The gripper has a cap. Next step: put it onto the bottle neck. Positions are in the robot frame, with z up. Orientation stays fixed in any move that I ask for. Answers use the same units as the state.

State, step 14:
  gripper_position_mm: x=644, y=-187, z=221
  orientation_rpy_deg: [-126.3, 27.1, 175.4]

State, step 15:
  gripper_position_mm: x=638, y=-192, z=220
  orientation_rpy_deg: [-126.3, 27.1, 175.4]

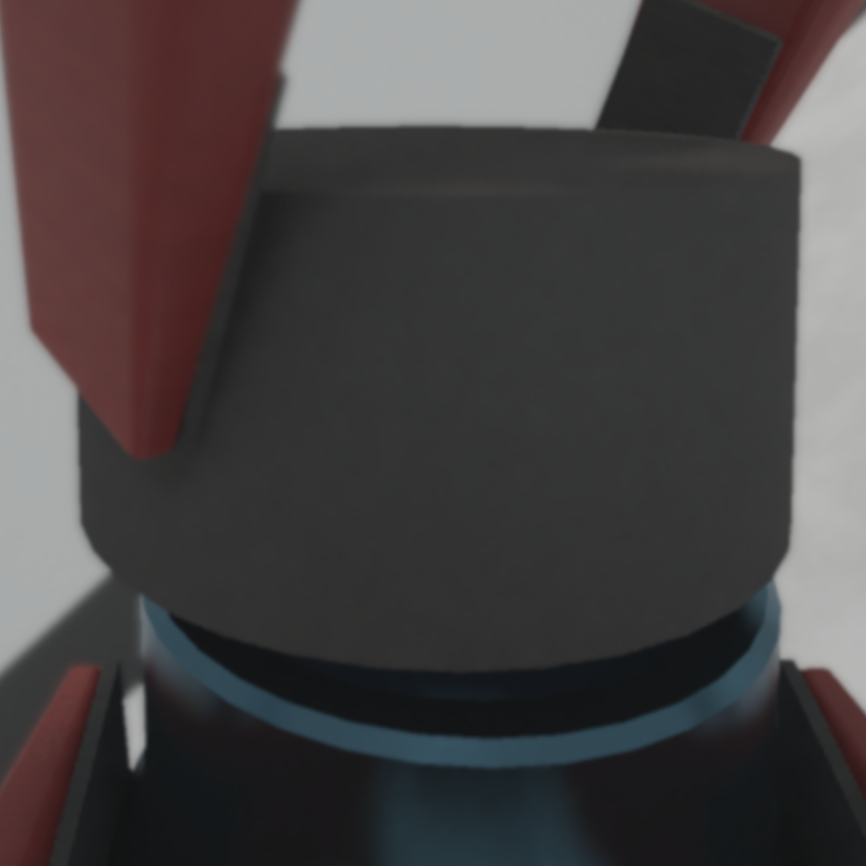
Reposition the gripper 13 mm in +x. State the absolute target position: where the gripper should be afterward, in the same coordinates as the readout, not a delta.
x=651, y=-192, z=220

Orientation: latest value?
[-126.3, 27.1, 175.4]
